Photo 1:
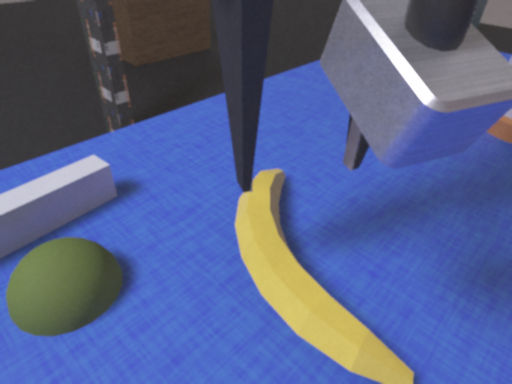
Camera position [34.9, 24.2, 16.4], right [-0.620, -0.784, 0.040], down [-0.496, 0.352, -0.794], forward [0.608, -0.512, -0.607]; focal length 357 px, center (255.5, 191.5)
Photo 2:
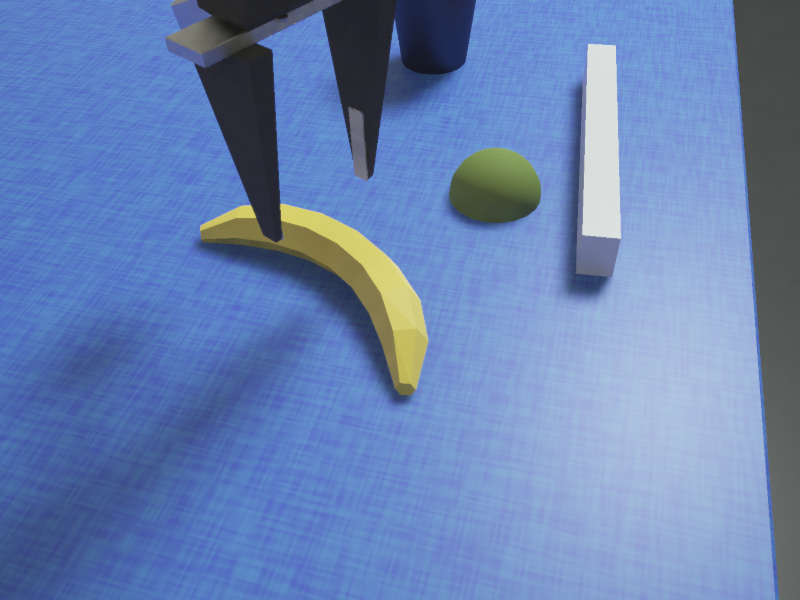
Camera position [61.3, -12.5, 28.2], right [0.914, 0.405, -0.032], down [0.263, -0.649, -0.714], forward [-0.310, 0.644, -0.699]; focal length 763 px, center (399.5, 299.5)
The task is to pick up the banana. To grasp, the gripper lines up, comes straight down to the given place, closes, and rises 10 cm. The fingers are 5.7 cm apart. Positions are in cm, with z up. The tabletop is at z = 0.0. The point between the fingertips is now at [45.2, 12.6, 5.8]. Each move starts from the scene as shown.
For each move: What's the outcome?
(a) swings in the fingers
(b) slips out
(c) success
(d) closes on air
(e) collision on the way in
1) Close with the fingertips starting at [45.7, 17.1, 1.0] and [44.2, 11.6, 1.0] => c
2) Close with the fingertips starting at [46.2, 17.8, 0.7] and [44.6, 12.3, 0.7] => c
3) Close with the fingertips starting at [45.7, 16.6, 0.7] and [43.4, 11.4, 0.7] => c
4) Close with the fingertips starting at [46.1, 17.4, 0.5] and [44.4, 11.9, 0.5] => c
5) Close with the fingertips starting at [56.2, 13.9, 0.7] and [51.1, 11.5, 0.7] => e
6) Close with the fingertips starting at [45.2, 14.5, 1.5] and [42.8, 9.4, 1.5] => e
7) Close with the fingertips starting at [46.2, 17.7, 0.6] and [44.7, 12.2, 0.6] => c
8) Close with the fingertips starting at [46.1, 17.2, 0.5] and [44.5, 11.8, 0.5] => c
